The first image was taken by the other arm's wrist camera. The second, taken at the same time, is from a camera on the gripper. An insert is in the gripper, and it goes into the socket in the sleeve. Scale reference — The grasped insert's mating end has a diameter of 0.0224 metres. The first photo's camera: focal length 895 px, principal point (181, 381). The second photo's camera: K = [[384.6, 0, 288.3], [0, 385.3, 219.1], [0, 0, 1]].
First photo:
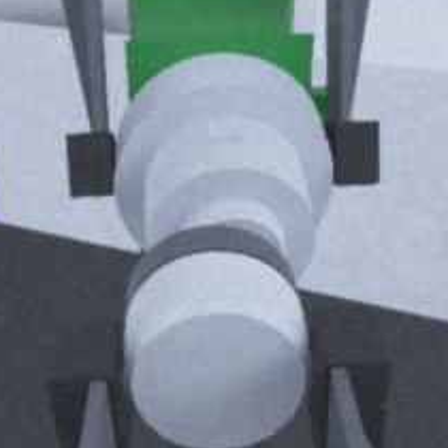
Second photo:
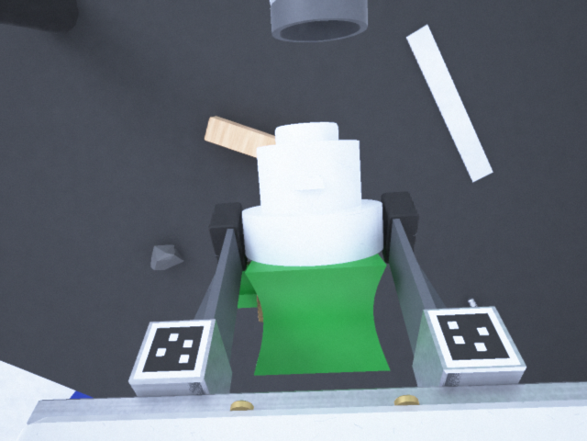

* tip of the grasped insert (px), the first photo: (233, 262)
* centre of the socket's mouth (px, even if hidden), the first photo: (212, 300)
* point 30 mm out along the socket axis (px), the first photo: (206, 218)
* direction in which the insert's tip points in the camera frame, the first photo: [0.03, 0.69, -0.72]
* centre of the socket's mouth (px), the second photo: (319, 31)
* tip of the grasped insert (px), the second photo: (306, 126)
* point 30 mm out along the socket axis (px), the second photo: (322, 129)
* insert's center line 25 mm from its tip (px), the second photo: (310, 196)
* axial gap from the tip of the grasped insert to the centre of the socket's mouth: 28.5 mm
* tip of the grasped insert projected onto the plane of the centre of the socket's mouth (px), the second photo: (302, 39)
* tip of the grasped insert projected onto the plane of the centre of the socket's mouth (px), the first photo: (242, 342)
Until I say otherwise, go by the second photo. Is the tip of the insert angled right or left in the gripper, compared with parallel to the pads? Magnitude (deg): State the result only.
0.0 degrees
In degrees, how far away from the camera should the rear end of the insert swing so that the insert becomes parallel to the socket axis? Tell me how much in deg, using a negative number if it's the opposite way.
+5.2
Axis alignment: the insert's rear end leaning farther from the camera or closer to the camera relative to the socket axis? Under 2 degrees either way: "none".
closer
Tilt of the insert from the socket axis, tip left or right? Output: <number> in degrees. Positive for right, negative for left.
-1.0
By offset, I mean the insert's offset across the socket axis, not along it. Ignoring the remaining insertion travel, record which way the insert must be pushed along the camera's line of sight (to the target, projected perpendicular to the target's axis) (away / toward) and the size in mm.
Toward, 9.4 mm
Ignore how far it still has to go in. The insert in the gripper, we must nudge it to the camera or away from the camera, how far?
To the camera, 9.4 mm.
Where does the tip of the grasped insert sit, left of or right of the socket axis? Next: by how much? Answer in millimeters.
5.6 mm left
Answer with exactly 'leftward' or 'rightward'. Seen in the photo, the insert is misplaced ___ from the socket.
leftward
